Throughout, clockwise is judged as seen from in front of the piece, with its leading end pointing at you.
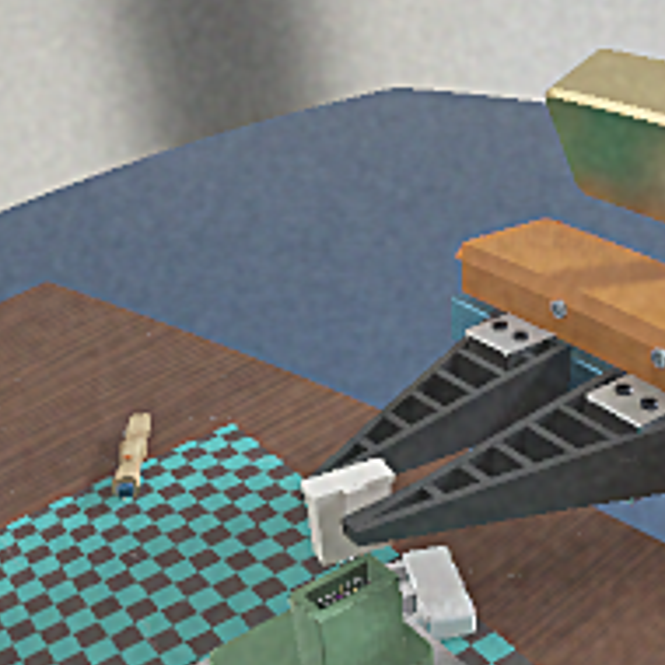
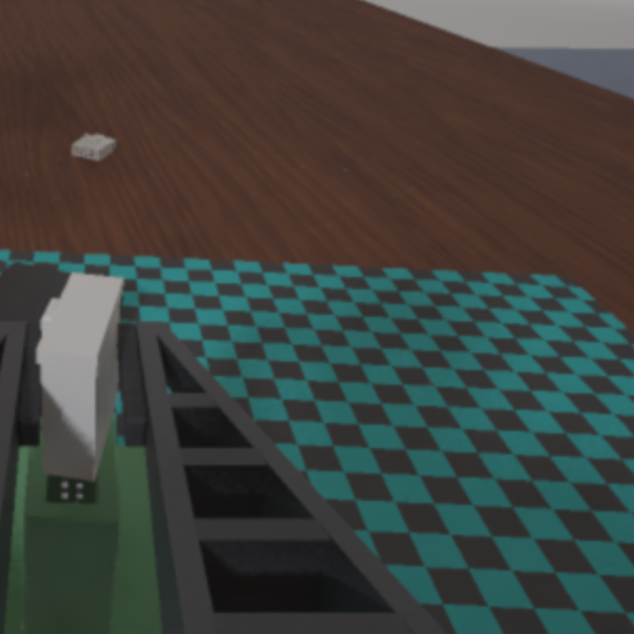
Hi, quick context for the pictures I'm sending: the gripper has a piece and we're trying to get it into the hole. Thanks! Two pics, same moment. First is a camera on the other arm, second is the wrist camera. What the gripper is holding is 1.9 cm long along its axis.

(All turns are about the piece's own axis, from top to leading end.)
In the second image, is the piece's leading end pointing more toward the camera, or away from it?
Away
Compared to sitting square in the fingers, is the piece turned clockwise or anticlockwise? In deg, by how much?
Anticlockwise, 12.3°
